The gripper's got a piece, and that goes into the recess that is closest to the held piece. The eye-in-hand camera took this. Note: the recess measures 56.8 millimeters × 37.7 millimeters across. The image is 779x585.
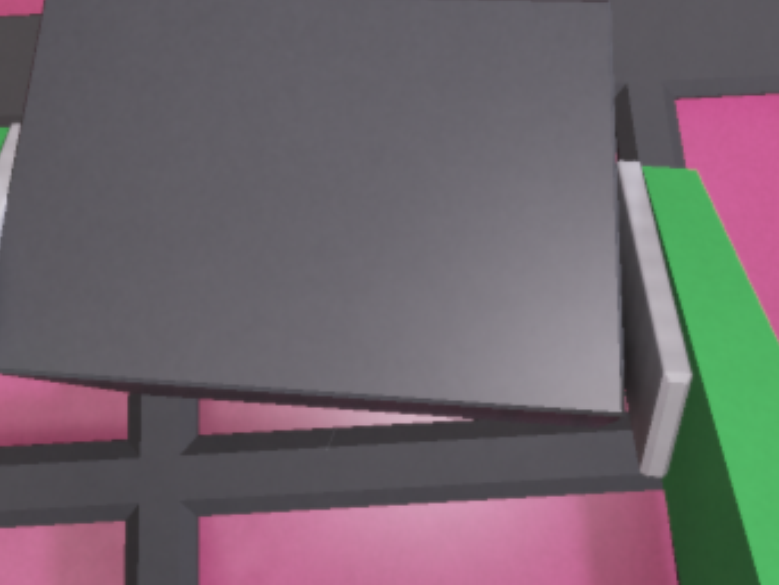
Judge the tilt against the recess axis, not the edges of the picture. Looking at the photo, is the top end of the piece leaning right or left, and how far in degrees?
Left, 7°

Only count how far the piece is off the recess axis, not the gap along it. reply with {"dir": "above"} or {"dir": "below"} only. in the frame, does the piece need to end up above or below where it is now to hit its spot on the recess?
{"dir": "above"}

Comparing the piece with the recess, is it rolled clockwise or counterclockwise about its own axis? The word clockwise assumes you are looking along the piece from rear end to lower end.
Clockwise

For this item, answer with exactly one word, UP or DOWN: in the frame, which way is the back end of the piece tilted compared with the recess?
UP

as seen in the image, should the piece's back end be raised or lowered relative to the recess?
it should be lowered.

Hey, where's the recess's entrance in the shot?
[416, 257]

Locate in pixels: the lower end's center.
[372, 258]

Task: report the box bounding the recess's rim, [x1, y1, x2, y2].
[195, 97, 659, 436]

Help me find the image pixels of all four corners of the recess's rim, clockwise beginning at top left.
[196, 120], [614, 97], [659, 410], [195, 436]

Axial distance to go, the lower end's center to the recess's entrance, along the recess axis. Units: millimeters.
Hard to tell from nearly end-on: about 10 to 28 mm. A look from the side would settle it.

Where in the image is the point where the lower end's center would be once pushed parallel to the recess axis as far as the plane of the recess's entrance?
[370, 267]

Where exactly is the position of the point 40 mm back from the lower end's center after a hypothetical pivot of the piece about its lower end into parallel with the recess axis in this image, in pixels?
[378, 223]
